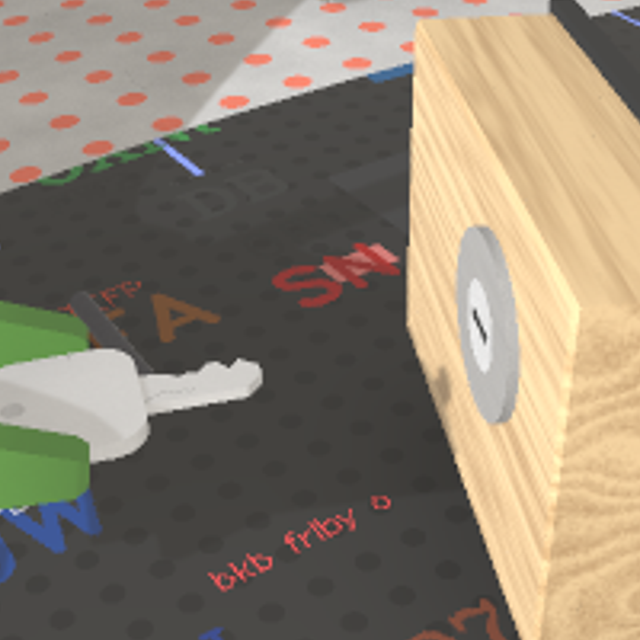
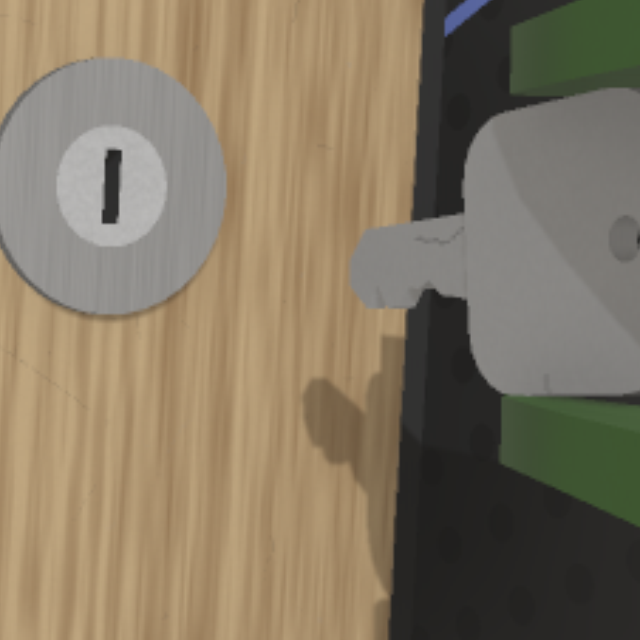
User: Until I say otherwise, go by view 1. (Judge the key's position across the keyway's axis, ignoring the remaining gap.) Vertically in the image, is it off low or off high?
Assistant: Low
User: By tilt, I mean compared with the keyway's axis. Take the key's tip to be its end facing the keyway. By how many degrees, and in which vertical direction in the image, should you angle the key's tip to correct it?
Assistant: 2° down
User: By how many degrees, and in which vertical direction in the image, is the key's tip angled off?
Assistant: 2° up
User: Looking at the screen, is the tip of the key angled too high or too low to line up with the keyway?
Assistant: Too high
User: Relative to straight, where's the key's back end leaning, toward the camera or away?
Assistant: It's leaning toward the camera.
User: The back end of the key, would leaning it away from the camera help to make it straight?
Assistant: Yes
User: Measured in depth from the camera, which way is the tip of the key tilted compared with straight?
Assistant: Away from the camera
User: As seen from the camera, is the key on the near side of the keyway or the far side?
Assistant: far
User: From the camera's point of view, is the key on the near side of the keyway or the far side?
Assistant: The far side.
